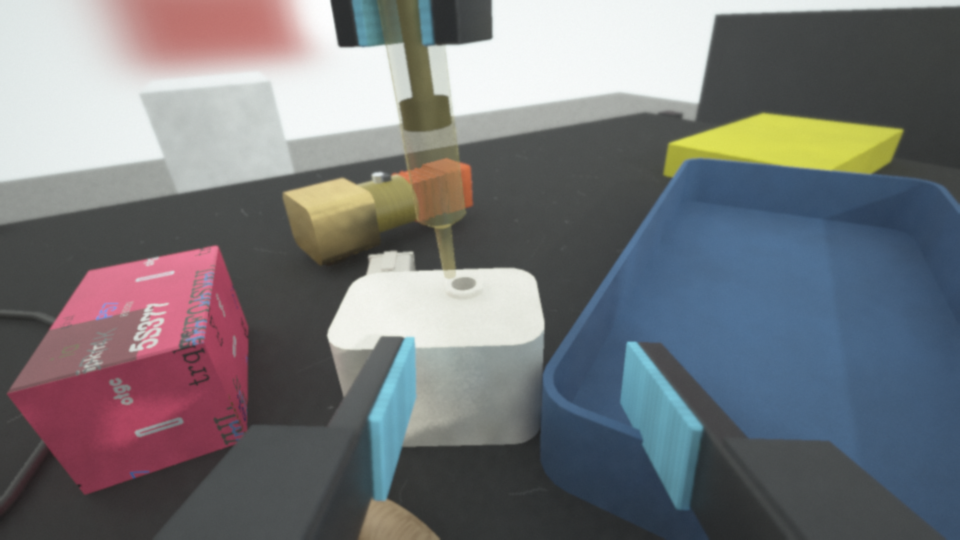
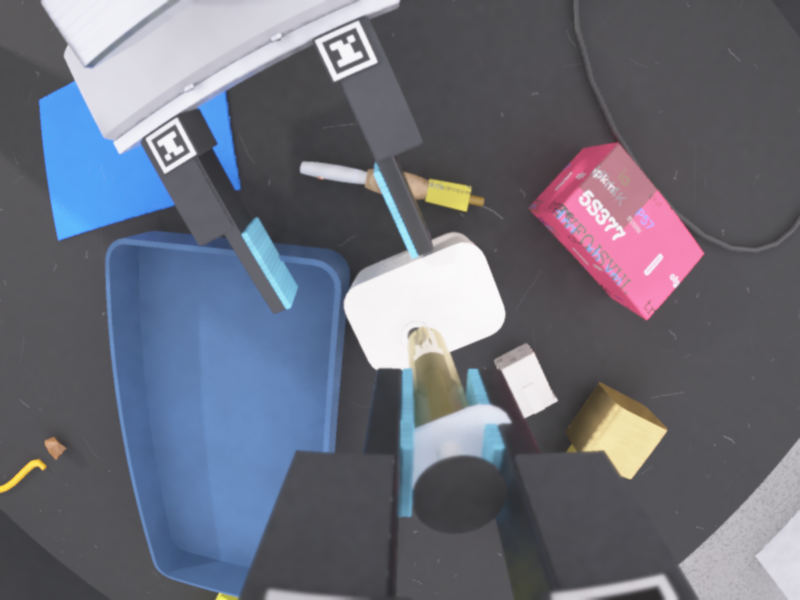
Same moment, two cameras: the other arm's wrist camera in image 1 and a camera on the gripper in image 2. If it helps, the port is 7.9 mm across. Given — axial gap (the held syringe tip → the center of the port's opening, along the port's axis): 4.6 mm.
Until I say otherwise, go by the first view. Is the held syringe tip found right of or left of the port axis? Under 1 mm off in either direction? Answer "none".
Left
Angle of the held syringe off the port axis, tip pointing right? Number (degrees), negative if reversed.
3
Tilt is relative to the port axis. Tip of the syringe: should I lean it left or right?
Left.
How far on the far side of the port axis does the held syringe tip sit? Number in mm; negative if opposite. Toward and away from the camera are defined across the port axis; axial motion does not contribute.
-2.5
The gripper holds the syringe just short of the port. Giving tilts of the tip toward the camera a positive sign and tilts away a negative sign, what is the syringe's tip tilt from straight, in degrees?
-2°
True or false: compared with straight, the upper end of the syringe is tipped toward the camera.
True
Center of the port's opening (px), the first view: x=463, y=283
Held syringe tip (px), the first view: x=450, y=275
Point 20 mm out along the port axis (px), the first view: x=459, y=223
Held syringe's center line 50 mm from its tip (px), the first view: x=423, y=97
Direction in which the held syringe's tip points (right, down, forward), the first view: [0.09, 0.85, 0.52]
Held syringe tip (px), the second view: x=422, y=330
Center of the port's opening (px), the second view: x=416, y=336
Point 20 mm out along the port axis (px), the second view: x=417, y=355
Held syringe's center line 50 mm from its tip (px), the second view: x=433, y=379
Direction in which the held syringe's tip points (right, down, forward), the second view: [-0.01, -0.21, 0.98]
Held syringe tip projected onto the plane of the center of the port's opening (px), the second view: x=422, y=326
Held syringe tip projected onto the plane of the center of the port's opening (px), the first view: x=451, y=288
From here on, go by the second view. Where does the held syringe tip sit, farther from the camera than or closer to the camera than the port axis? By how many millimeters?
Closer, 3.8 mm
